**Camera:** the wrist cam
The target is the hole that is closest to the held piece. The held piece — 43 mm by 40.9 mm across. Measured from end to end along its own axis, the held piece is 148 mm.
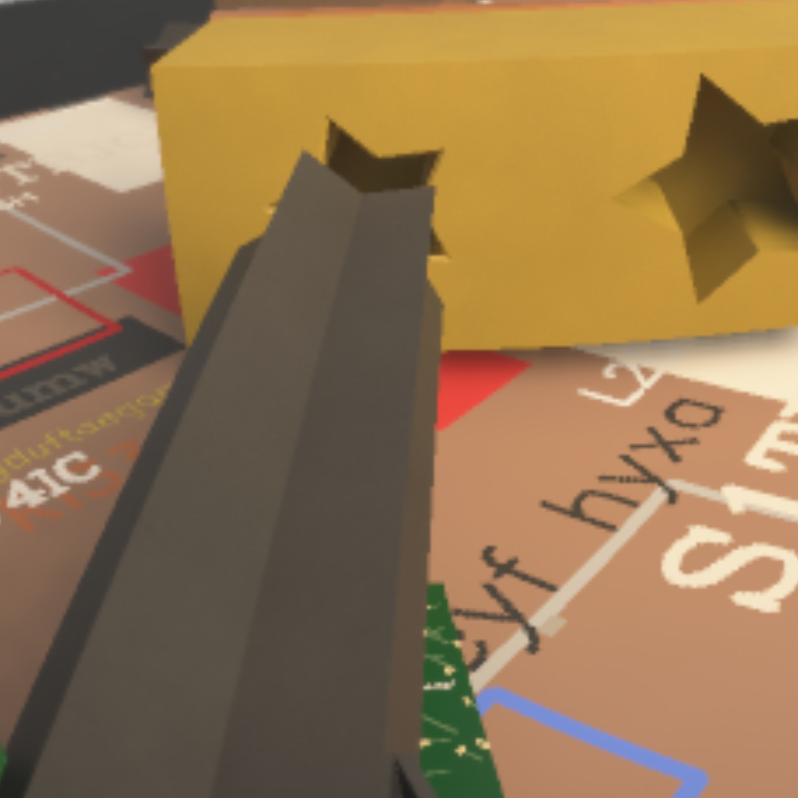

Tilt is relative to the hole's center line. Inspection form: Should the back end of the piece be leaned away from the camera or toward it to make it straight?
The back end should be leaned 2° toward the camera.

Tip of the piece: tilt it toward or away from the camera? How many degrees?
Away, 2°

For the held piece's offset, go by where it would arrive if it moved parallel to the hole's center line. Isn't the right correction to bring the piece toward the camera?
No
